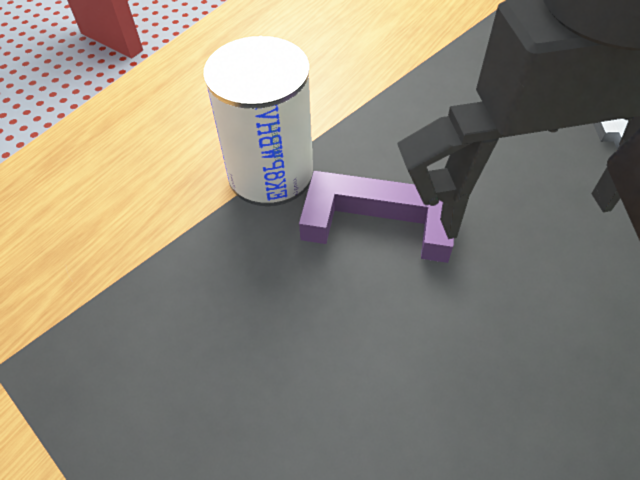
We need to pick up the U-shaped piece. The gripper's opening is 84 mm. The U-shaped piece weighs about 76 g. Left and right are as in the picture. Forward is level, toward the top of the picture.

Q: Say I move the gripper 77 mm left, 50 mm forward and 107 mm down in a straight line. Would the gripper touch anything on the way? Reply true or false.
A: true
